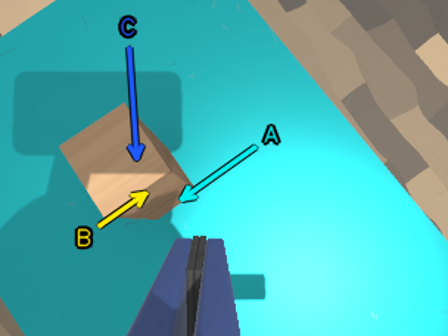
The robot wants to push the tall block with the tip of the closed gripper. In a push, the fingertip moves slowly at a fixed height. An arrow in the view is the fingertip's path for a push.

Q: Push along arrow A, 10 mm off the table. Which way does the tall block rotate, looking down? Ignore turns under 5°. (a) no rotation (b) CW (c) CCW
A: b
